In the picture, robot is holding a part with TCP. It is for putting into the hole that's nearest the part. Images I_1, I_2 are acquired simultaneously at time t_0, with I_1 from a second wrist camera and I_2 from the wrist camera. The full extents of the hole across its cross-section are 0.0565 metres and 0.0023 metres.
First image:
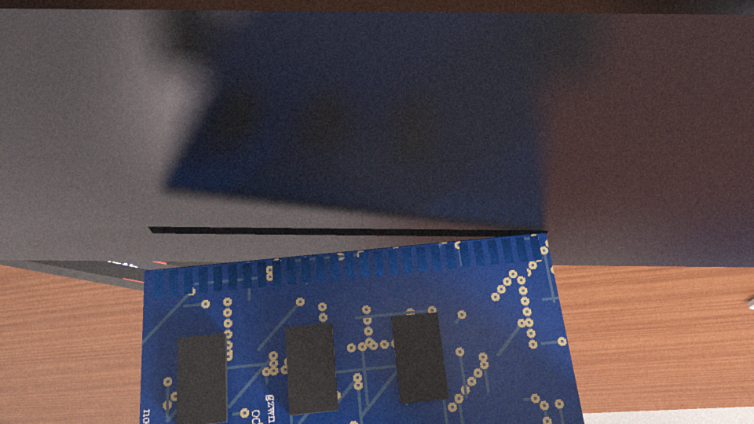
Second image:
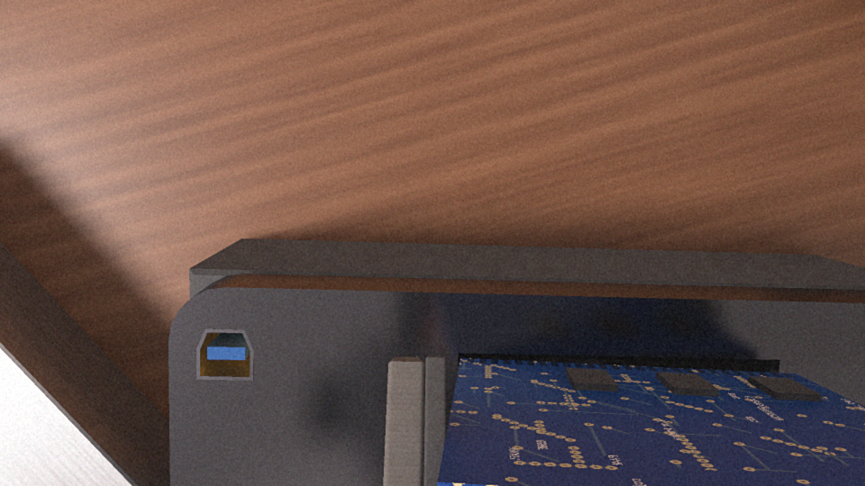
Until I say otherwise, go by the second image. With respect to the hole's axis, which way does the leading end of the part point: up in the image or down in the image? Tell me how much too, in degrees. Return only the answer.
6 degrees down

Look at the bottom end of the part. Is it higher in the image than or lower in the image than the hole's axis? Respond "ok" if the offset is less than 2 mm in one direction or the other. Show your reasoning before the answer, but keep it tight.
Leading end at (625, 370), hole at (620, 362)
Gap along the axis ≈ 3.3 mm
Pushed straight in, it lands at (619, 364)
Its miss has a component of 1.5 px down in the image
Scale that way ≈ 5.59 px/mm
Offset = 1.5 / 5.59 = 0.3 mm
So: ok
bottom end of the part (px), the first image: (347, 252)
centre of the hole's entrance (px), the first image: (348, 232)
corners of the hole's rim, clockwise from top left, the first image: (148, 226), (547, 230), (544, 237), (153, 233)
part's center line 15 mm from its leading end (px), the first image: (357, 360)
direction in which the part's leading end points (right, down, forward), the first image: [-0.10, -0.93, 0.36]
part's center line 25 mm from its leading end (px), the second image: (660, 405)
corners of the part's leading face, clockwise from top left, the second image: (465, 357), (790, 373), (789, 382), (465, 367)
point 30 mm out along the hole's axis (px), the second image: (684, 427)
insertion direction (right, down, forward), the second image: [-0.05, -0.13, 0.99]
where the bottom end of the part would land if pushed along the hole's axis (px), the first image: (348, 231)
